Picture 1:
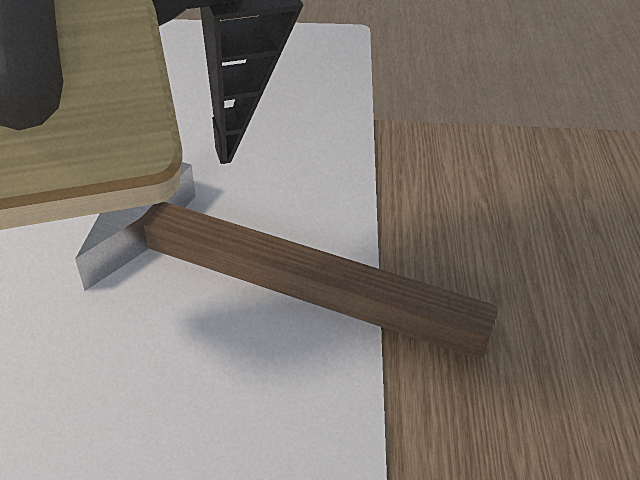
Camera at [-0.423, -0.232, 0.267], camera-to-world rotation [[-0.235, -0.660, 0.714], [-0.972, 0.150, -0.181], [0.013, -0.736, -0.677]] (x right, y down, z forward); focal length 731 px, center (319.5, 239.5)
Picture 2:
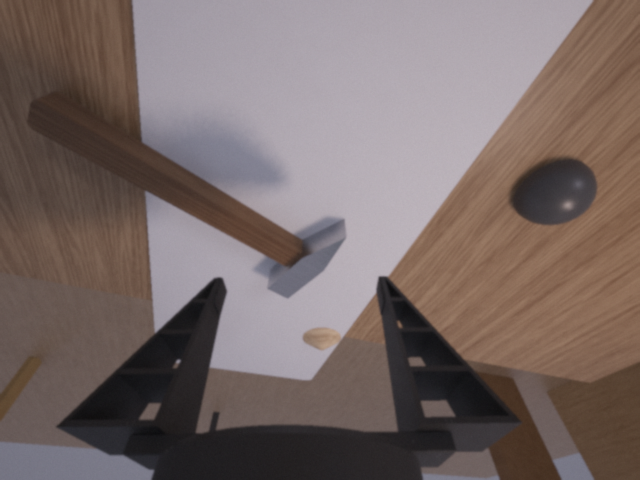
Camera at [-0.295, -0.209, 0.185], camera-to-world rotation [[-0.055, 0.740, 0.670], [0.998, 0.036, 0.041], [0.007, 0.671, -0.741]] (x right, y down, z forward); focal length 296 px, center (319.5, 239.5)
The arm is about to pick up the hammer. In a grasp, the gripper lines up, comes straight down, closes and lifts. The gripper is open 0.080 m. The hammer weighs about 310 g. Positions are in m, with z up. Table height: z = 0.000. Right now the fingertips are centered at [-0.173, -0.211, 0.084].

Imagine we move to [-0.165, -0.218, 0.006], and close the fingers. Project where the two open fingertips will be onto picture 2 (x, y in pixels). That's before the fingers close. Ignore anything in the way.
[242, 208] and [350, 207]

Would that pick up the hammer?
No.
